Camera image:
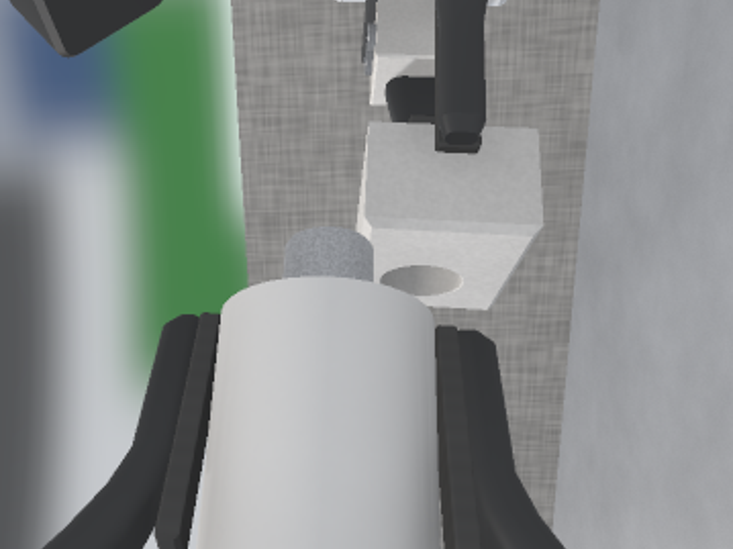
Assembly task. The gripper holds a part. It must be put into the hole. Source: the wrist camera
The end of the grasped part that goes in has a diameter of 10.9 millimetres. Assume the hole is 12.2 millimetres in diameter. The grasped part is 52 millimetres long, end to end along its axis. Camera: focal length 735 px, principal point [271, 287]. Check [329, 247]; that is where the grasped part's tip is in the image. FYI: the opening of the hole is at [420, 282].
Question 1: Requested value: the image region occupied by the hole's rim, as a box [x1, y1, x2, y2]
[380, 265, 461, 296]
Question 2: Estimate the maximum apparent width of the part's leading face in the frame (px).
84 px
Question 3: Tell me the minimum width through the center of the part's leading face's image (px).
40 px
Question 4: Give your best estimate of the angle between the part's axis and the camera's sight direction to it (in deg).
62 degrees
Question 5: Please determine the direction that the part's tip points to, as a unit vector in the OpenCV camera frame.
[0.07, -0.90, 0.42]
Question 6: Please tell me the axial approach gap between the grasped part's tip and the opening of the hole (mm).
6 mm
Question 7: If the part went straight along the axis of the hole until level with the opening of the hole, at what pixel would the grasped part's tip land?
[332, 203]
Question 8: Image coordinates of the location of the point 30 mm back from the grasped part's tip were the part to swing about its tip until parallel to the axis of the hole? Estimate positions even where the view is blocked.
[313, 500]
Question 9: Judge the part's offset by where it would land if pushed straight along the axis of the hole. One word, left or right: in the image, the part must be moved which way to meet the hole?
right
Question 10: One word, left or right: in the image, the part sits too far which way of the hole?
left
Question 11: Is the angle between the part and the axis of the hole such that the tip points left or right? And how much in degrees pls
left, 1 degree
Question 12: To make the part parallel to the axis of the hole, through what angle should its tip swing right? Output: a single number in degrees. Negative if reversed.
1
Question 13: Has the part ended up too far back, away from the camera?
No
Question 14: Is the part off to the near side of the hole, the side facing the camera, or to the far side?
near
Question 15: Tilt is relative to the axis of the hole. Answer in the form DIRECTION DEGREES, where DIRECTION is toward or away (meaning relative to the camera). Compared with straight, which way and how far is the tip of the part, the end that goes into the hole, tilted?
away 3
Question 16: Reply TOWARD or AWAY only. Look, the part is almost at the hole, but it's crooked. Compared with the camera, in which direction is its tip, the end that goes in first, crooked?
AWAY
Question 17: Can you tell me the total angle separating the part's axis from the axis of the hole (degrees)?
3 degrees
